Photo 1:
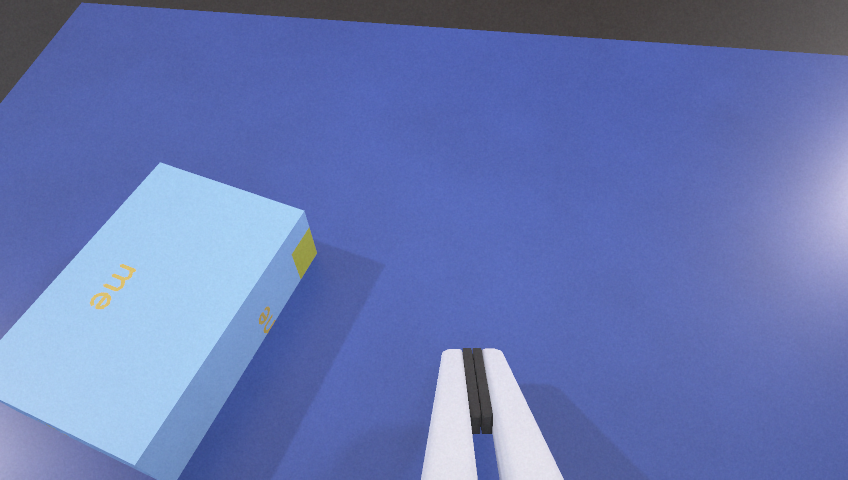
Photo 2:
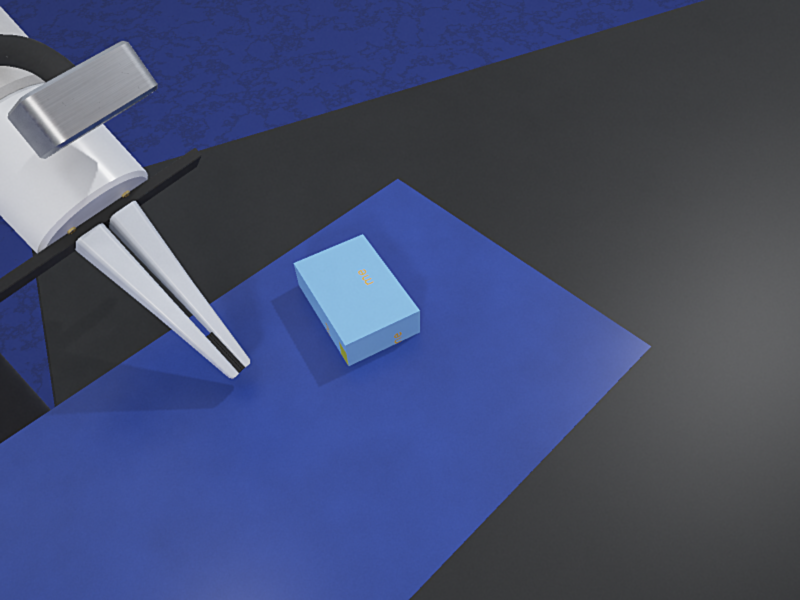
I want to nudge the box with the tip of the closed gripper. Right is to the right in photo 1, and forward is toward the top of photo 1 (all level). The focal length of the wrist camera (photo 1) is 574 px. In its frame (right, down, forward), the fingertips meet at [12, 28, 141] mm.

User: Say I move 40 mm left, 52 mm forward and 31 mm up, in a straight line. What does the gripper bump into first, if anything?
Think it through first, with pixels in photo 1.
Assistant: Path of the gripper's tip: [471, 355] to [311, 114]
Height above the table: 13 mm to 44 mm
Nothing is in the way.
Answer: Nothing

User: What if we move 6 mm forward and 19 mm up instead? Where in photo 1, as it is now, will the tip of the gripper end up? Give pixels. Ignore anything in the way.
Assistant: [475, 295]

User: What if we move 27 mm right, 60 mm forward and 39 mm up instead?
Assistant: [579, 64]
